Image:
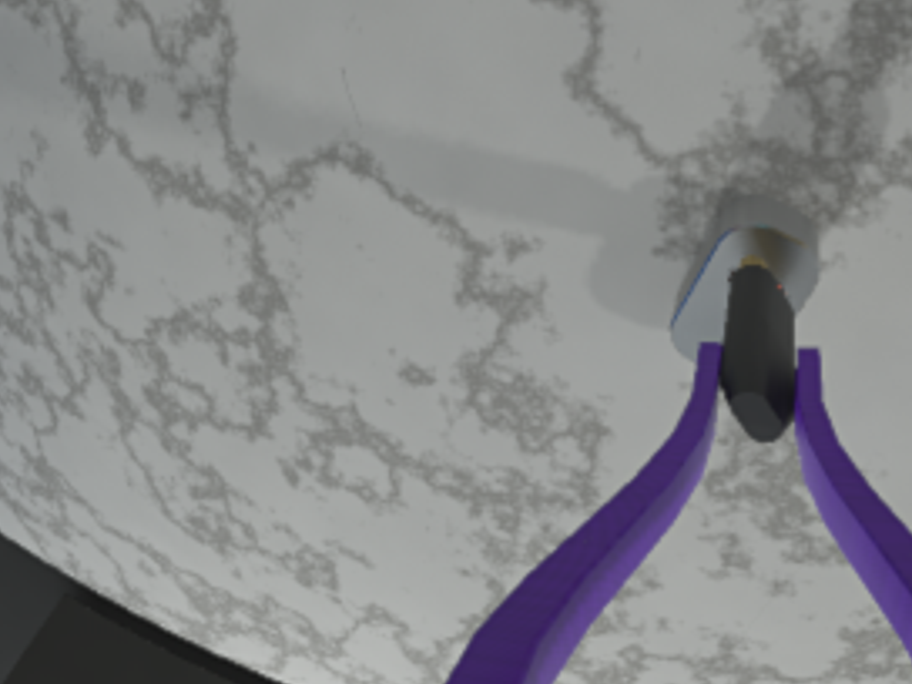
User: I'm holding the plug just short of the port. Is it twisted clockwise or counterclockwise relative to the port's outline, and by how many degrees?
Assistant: Clockwise, 34 degrees.

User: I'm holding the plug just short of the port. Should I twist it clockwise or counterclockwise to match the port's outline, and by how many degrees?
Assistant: Counterclockwise, 34 degrees.

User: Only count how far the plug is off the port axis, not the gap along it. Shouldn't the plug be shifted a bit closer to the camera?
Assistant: No
